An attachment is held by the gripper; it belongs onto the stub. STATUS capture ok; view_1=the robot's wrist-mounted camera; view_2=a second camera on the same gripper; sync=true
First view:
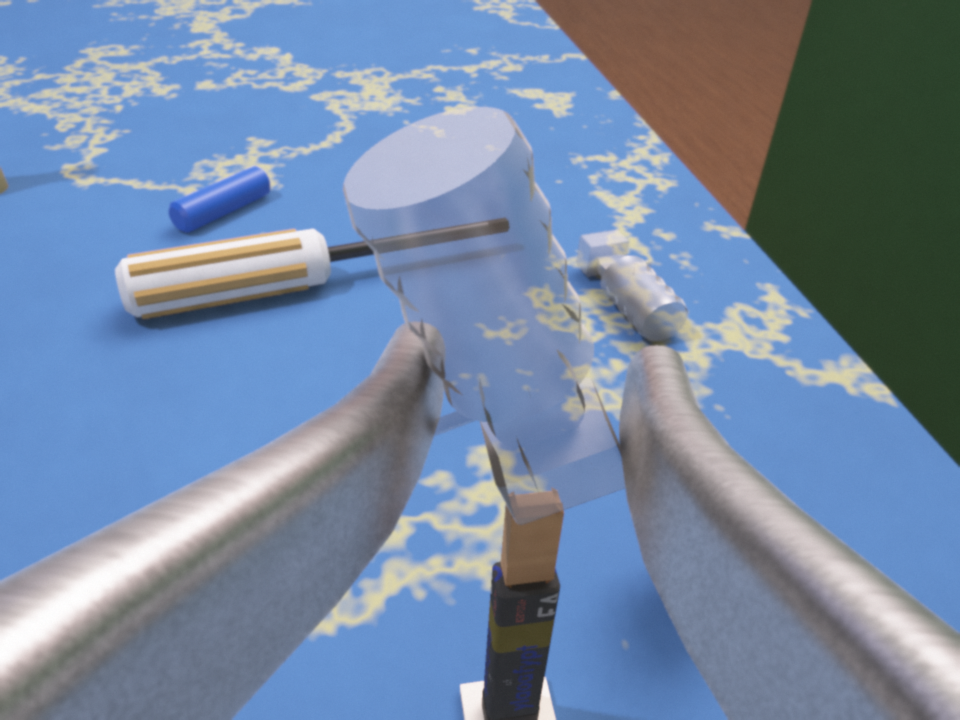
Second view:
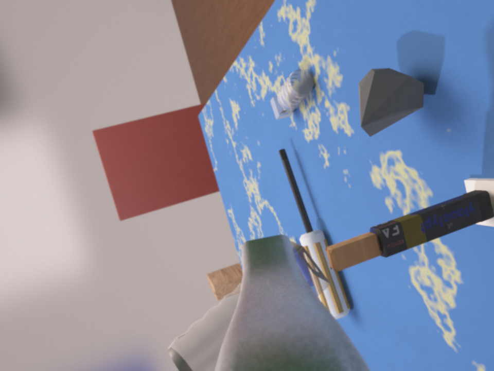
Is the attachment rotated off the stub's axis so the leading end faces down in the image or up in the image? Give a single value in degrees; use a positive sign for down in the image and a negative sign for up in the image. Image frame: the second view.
-20

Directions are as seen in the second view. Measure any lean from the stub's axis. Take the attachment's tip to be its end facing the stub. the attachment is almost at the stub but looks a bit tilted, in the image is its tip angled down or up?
its tip is angled up.

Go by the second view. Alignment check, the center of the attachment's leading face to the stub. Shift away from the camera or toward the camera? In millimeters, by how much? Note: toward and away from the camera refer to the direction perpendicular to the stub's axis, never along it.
3.1 mm away

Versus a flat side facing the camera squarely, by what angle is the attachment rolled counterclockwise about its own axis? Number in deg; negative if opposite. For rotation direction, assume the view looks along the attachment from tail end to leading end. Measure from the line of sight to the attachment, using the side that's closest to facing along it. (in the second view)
-24

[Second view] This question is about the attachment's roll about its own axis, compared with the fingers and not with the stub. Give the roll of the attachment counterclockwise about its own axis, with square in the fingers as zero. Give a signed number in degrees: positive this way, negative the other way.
18

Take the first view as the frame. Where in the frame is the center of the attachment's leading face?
(562, 470)

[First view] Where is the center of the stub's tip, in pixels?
(535, 499)

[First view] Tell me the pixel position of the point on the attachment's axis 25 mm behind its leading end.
(516, 363)

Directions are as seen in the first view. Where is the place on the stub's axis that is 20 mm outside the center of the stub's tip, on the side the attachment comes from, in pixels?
(546, 411)

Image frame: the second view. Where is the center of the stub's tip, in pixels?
(329, 260)

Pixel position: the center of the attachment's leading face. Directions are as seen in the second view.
(309, 261)

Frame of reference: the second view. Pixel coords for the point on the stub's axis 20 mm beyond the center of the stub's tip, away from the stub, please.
(282, 277)

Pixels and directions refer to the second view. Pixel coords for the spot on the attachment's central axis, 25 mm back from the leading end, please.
(258, 306)

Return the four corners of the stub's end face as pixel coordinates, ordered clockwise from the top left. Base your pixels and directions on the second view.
(324, 248), (329, 250), (335, 272), (329, 269)

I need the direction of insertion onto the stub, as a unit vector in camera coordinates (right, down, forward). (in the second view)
[0.93, -0.28, 0.22]

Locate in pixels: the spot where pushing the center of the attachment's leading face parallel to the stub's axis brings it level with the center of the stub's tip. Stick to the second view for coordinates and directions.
(330, 253)

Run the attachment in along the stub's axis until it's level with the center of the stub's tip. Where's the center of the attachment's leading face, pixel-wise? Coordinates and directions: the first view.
(557, 507)
